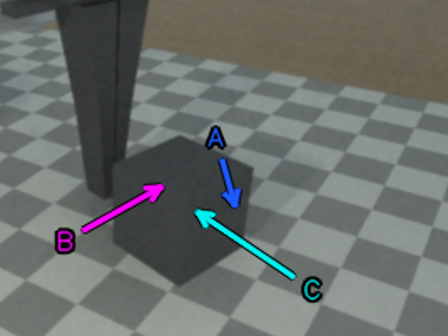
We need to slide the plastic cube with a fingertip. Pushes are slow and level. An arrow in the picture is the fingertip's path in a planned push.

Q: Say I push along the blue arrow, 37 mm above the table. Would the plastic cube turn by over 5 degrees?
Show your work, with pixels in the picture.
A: The push goes from [222, 160] to [234, 205].
In the picture, it goes mostly down.
The center of mass is at [179, 207]. Projected to the push's height, it's at [180, 191].
The push's line passes right of the center of mass.
Pushing down, right of the center of mass, turns it clockwise.
Answer: Yes.
